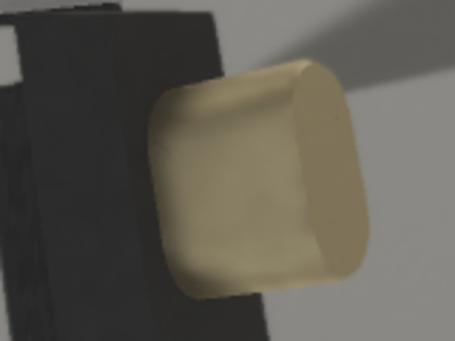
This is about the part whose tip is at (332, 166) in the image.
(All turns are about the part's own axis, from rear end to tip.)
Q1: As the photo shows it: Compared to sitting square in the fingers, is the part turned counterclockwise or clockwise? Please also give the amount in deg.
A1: counterclockwise, 10 degrees

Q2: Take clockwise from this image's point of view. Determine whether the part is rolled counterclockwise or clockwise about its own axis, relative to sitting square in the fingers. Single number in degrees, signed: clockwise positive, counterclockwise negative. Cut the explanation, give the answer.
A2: -10

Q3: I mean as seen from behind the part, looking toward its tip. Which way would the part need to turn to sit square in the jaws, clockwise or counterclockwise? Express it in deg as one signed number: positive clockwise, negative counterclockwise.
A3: -10

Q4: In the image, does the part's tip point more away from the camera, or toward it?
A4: toward
